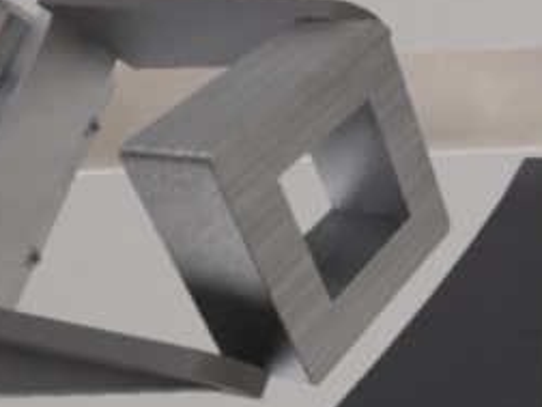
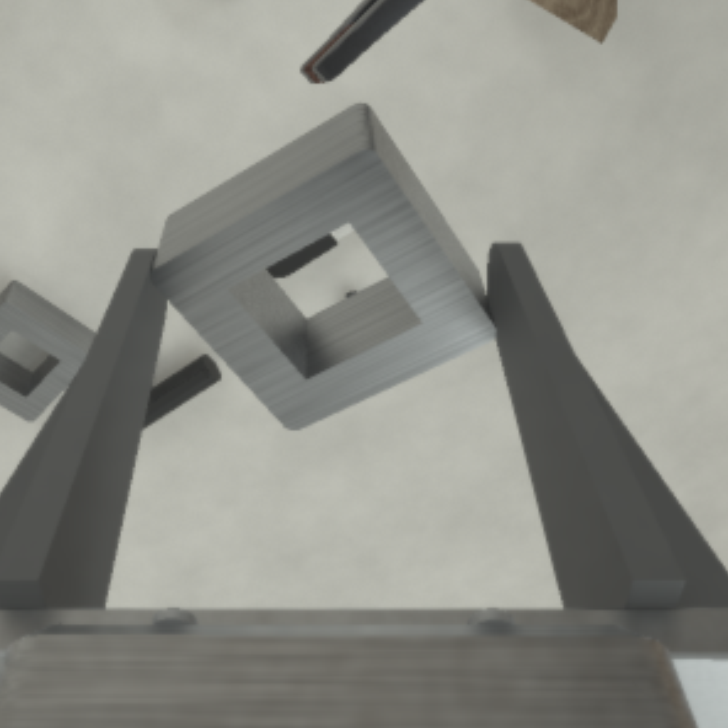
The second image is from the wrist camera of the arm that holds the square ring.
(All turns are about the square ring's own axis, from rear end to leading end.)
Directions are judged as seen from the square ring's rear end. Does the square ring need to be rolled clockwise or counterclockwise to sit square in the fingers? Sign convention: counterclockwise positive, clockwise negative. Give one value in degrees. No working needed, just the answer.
-32
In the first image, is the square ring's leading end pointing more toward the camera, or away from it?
toward
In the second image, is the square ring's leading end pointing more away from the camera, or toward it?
away
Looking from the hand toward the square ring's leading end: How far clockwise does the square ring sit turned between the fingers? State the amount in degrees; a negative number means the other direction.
-32
